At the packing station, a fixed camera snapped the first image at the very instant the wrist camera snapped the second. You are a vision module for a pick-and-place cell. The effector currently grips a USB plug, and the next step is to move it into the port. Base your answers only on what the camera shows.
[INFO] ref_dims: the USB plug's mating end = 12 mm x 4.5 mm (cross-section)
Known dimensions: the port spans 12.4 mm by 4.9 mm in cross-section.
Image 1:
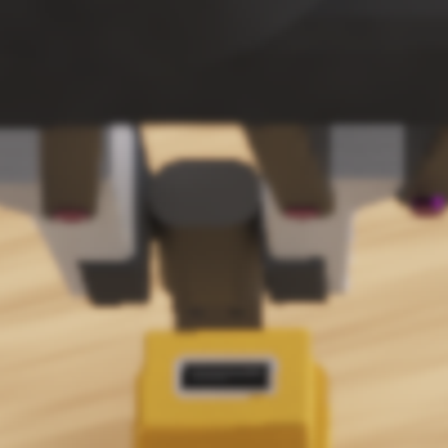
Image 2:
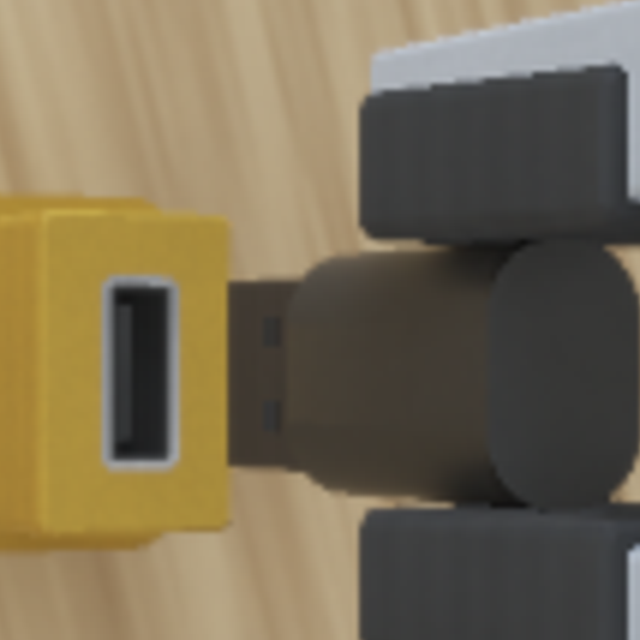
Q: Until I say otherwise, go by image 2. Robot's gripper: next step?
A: It's lined up and straight, so slide it straight in.

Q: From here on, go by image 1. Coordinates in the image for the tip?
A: (219, 318)

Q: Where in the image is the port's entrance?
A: (226, 376)

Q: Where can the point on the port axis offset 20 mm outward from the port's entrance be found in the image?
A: (218, 302)

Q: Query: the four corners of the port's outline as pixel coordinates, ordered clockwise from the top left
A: (180, 361), (272, 359), (271, 391), (179, 392)

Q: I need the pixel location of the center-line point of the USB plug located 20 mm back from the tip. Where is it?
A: (211, 241)

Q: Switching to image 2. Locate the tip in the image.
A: (254, 374)

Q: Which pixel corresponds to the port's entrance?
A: (140, 373)

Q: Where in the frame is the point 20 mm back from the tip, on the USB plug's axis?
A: (430, 374)

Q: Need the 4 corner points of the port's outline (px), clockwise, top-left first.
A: (109, 284), (170, 285), (170, 460), (109, 461)

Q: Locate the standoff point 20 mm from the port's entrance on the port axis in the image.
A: (287, 373)

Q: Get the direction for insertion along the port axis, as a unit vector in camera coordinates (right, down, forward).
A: [-0.43, 0.00, 0.90]

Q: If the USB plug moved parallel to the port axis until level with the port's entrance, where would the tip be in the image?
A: (140, 374)

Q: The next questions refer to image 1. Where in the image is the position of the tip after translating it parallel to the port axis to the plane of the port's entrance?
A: (225, 376)
